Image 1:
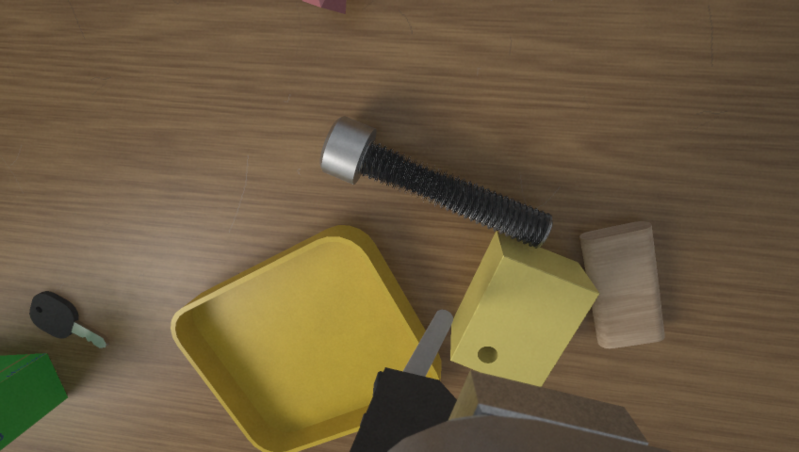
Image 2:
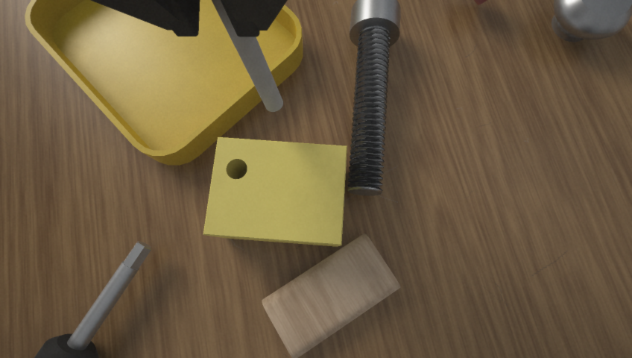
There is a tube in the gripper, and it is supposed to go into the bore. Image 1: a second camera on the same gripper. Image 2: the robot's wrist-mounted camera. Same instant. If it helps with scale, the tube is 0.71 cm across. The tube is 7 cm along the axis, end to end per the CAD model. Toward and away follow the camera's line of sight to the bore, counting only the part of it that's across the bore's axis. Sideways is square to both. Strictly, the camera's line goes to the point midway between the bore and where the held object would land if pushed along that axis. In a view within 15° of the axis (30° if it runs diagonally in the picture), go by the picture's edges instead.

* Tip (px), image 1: [444, 317]
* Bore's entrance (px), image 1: [487, 354]
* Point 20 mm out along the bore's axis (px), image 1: [491, 387]
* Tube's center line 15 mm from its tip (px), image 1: [431, 341]
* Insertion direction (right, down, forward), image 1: [0.14, -0.31, 0.94]
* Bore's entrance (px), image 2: [236, 168]
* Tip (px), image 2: [274, 104]
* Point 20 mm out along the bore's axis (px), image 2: [221, 153]
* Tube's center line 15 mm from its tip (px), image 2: [261, 76]
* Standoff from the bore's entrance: 8.3 mm
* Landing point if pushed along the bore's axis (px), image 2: [277, 113]
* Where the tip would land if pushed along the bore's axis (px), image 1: [445, 306]
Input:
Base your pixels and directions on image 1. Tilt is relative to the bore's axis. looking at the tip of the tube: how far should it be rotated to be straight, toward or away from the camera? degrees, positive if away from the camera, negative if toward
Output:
+5°
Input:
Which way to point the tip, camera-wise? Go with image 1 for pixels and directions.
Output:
Away from the camera.
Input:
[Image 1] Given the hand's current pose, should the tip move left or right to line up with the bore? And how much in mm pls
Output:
16.6 mm right
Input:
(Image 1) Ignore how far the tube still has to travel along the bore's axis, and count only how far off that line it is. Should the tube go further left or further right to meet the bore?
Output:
right
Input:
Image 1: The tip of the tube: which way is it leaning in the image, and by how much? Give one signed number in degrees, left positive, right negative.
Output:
-16°
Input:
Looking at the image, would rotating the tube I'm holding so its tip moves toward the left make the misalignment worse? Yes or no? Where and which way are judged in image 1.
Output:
No
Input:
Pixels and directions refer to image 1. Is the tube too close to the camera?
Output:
Yes.
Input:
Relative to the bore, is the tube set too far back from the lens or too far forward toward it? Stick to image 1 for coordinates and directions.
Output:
Too far forward toward the lens, 22.7 mm.
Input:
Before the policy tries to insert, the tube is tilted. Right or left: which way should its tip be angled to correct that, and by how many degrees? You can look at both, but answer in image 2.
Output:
Left, 3 degrees
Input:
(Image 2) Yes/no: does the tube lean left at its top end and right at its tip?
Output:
yes
